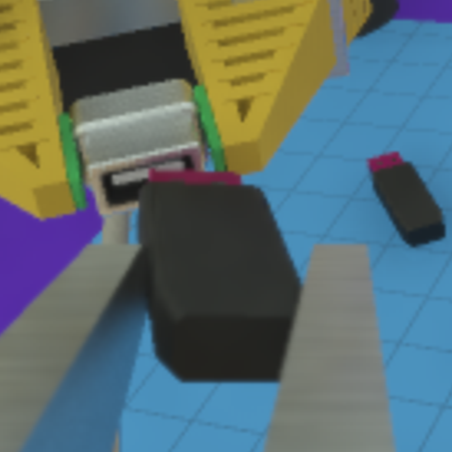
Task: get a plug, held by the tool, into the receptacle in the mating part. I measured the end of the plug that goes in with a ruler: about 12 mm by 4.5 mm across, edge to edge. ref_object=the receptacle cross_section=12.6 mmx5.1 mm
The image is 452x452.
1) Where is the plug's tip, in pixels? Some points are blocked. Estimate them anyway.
(193, 186)
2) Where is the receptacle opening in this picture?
(150, 180)
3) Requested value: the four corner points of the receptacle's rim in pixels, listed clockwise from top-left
(99, 173), (191, 153), (199, 187), (108, 207)
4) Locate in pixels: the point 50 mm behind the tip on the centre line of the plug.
(234, 336)
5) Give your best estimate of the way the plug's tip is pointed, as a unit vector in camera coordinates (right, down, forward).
[-0.23, -0.36, 0.90]
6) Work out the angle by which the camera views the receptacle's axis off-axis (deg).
20.7 degrees
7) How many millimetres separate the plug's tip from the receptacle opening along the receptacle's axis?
6.0 mm
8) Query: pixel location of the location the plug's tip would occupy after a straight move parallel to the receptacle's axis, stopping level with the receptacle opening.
(188, 171)
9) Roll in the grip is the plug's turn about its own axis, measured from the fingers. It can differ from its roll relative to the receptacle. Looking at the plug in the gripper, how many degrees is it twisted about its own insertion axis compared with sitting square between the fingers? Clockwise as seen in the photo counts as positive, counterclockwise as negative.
6.8°
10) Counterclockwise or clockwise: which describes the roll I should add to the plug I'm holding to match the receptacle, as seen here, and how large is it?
Counterclockwise, 15.4°.
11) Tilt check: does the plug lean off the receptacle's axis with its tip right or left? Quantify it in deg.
Right, 0.5 degrees
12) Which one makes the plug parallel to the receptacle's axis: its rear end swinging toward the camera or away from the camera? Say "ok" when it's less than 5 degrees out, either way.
ok
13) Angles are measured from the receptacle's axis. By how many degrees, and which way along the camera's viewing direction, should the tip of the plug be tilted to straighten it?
2.7° toward the camera
